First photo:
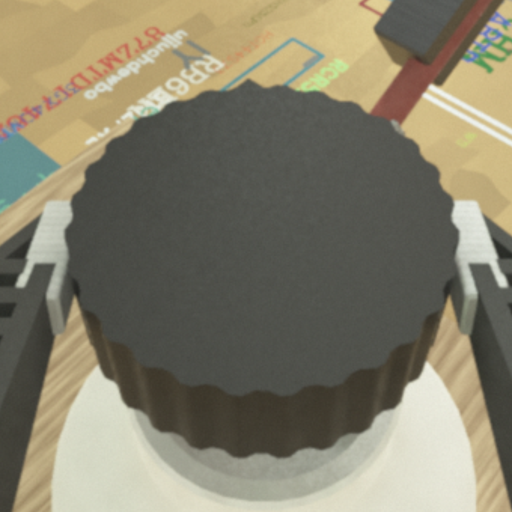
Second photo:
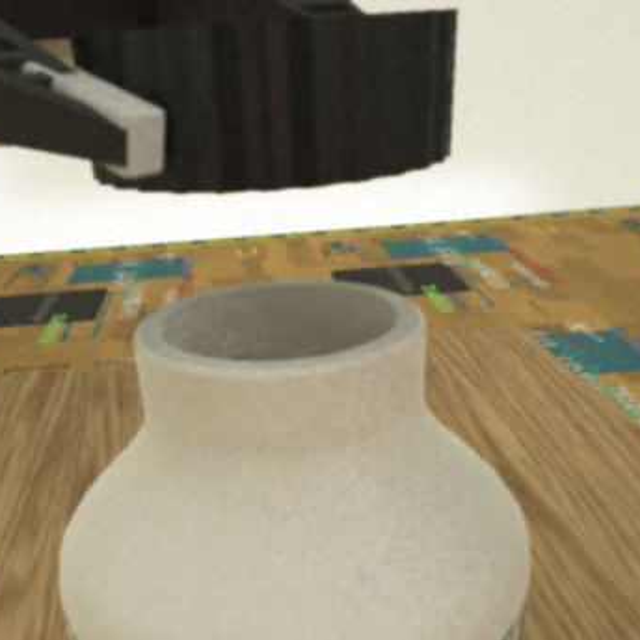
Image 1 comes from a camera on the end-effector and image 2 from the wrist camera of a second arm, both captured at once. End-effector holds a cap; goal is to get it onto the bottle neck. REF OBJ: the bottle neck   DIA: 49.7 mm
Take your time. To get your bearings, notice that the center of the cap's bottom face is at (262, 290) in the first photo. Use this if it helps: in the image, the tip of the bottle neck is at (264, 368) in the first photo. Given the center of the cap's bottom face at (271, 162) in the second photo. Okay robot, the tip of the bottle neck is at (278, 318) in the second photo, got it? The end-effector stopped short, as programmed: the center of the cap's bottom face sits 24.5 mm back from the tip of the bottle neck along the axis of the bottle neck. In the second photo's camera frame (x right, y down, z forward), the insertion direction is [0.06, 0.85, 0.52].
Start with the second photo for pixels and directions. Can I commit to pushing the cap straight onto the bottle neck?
Yes. It's lined up and straight, so guide it straight on.
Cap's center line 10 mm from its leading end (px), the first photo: (262, 252)
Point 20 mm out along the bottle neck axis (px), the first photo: (264, 306)
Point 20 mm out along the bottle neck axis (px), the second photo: (270, 193)
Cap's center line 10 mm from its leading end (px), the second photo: (266, 88)
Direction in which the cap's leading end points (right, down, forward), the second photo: [0.06, 0.85, 0.52]
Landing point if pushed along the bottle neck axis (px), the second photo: (280, 317)
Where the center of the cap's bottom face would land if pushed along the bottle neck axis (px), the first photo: (262, 367)
